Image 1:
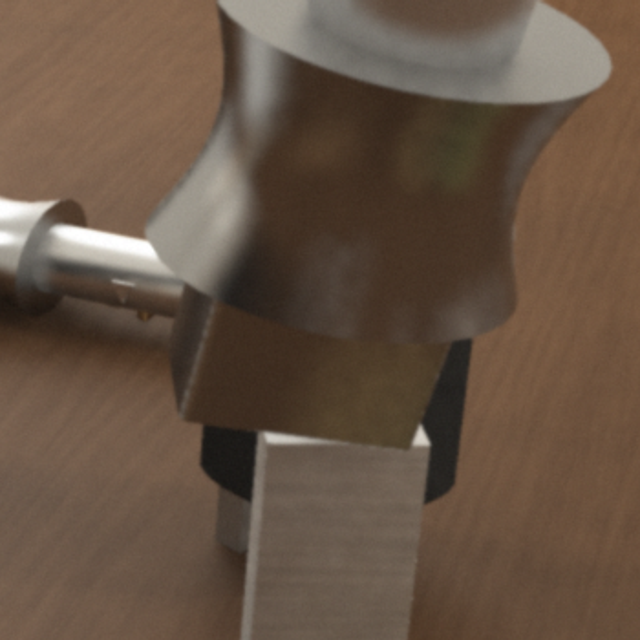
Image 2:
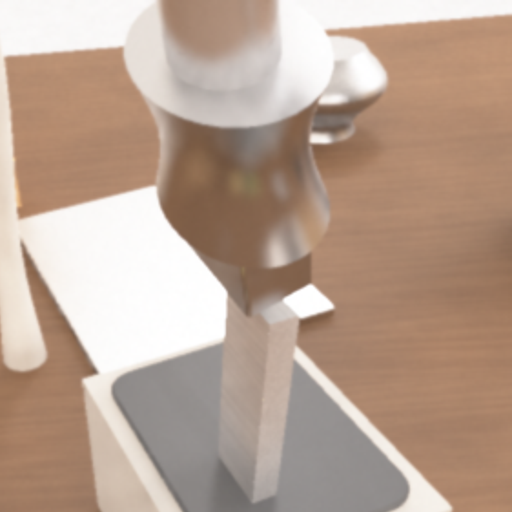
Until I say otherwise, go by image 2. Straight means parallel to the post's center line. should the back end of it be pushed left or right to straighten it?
right
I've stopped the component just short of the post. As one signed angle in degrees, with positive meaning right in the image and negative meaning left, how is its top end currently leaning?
-7.0°
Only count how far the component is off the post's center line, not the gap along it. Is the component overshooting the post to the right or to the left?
left
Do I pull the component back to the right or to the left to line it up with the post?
right
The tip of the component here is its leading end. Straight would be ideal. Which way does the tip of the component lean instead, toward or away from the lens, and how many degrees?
Away from the lens, 15.0°
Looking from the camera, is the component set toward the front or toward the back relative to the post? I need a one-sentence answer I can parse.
It is set toward the back.
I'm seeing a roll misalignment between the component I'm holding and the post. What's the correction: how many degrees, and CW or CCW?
1.7° CW
